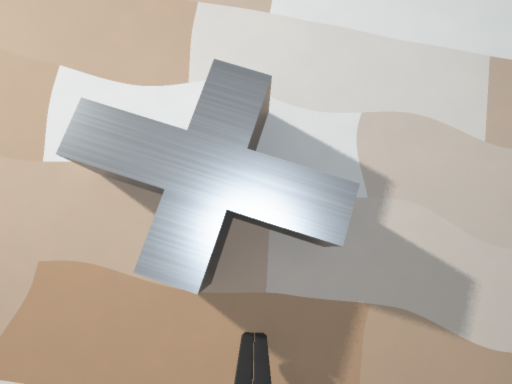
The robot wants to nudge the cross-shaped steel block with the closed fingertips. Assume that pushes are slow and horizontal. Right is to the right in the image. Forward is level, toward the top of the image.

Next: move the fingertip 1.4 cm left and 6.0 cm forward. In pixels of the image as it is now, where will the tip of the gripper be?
(221, 193)

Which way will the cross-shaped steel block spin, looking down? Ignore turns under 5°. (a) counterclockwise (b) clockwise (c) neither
c

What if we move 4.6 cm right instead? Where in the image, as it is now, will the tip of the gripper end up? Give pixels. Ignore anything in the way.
(367, 338)
